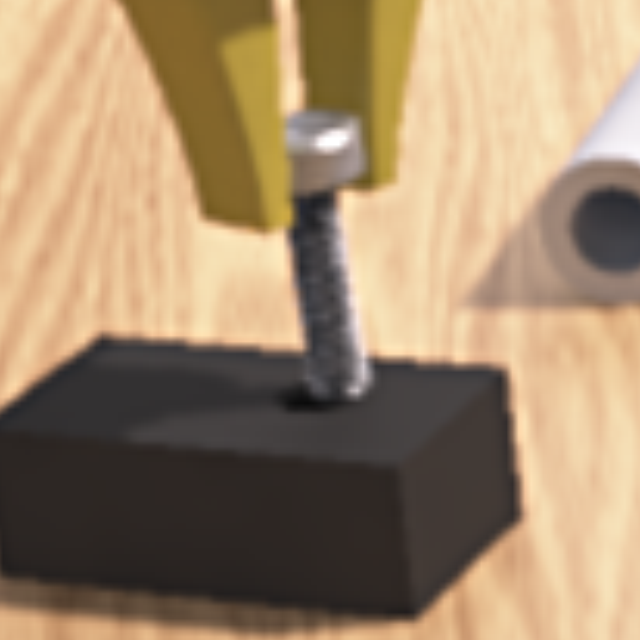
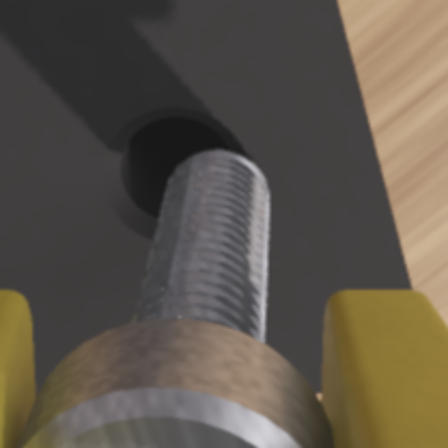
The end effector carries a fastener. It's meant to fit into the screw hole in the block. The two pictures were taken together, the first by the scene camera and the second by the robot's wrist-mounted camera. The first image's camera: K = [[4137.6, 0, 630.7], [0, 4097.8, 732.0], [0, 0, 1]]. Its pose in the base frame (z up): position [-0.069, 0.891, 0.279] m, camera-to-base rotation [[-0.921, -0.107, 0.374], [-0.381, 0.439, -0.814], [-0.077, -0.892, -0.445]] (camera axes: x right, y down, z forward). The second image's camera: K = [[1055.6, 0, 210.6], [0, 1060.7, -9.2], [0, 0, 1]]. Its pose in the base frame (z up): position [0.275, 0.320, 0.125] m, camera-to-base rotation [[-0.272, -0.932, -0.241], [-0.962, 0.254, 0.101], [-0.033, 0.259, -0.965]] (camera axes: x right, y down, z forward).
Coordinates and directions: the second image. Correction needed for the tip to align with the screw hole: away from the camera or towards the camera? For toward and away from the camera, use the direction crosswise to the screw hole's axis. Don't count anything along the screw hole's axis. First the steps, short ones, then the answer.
The second image: tip at (217, 196), screw hole at (176, 177)
The first image: tip at (339, 388), screw hole at (315, 396)
Let g be the gap along the axis, d the offset away from the second image's camera, and s the offset to the right in the second image
s ≈ 4.1 mm
In the second image it looks 1.2 mm out along the axis: 0.43 g + 0.9 d - 0.04 s = 1.2
In the first image it looks 0.9 mm out along the axis: 0.93 g - 0.28 d + 0.23 s = 0.9
Solving: g = 0.4 mm, d = 1.3 mm
Answer: towards
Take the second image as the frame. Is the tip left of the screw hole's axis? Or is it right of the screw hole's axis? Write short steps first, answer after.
Tip at (217, 196), screw hole at (176, 177)
Gap along the axis ≈ 0.3 mm
Pushed straight in, it lands at (218, 194)
Its miss has a component of 43.4 px right
Scale that way ≈ 10.52 px/mm
Offset = 43.4 / 10.52 = 4.1 mm
Answer: right
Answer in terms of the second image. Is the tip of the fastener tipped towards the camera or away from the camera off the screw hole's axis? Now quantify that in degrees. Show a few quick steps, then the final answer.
If it were straight, the fastener would be seen about 26° from end-on
It's seen about 25° from end-on
Its rear end leans 26 - 25 = 1° towards the camera, so its tip points away from the camera
Answer: away, 1 degree
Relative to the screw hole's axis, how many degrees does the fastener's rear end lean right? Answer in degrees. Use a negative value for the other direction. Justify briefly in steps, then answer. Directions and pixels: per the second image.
Tip at (217, 196)
30 mm back along its center line: (190, 386)
If it were straight, that would be at (205, 395)
The difference has a component of 16.6 px left
At about 14.83 px/mm, that's 16.6 / 14.83 = 1.1 mm
Its rear end leans asin(1.1 / 30) = 2° that way, so its tip points right
Answer: -2
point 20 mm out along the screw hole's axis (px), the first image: (302, 281)
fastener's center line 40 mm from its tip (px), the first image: (302, 158)
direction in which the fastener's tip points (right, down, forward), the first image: [0.12, 0.88, 0.46]
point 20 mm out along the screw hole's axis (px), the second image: (159, 289)
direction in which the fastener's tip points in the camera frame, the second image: [0.07, -0.24, 0.97]
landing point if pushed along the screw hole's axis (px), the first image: (340, 390)
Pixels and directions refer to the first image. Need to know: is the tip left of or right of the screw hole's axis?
right
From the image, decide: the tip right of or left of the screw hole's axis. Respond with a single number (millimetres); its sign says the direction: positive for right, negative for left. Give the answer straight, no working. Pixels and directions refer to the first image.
4.0
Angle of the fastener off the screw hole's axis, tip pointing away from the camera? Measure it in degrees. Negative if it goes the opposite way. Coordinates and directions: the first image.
1
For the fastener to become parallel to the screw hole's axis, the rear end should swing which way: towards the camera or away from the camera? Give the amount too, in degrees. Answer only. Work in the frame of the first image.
away, 1 degree
